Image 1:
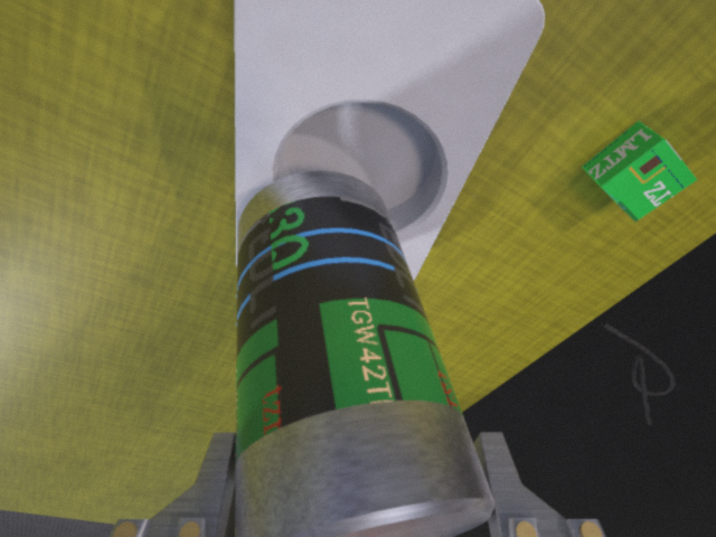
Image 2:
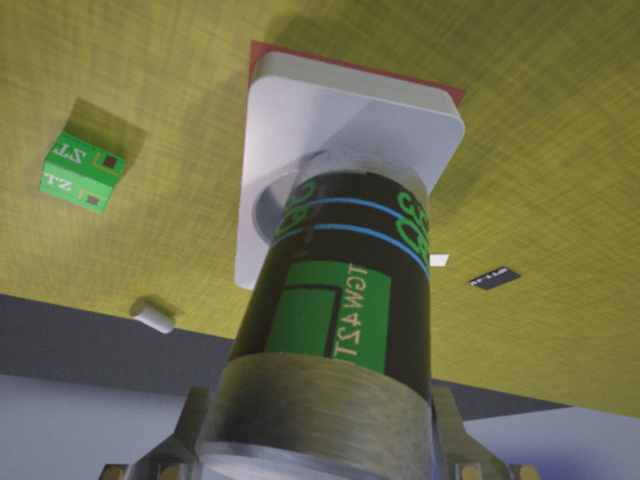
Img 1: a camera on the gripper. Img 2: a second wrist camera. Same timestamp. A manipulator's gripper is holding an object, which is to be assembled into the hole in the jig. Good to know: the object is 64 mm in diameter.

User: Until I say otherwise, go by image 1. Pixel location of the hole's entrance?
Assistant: [360, 183]

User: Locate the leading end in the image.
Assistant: [315, 231]

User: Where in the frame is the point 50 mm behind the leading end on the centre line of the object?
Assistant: [332, 328]

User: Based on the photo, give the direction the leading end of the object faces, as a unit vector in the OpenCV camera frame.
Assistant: [-0.19, -0.74, 0.65]

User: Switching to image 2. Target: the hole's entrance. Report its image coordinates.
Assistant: [318, 221]

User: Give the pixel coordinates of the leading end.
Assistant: [358, 202]

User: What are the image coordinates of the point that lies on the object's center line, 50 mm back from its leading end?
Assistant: [343, 289]

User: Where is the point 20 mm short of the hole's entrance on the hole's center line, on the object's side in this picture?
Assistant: [318, 250]

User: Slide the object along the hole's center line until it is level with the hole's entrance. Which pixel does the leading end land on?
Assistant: [357, 192]

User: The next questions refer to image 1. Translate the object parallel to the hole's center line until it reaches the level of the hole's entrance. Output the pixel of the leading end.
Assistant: [316, 220]

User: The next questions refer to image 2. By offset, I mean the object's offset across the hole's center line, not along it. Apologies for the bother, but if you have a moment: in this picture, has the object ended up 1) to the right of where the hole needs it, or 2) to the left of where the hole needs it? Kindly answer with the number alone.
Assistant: 1

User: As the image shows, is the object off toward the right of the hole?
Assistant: Yes

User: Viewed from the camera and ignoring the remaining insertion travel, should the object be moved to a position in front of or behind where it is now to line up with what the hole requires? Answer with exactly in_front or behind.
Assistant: behind

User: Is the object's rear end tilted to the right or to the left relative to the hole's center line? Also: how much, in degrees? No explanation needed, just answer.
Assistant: Left, 11°

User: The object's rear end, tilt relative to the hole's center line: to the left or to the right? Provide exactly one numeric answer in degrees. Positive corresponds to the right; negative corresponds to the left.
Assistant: -11
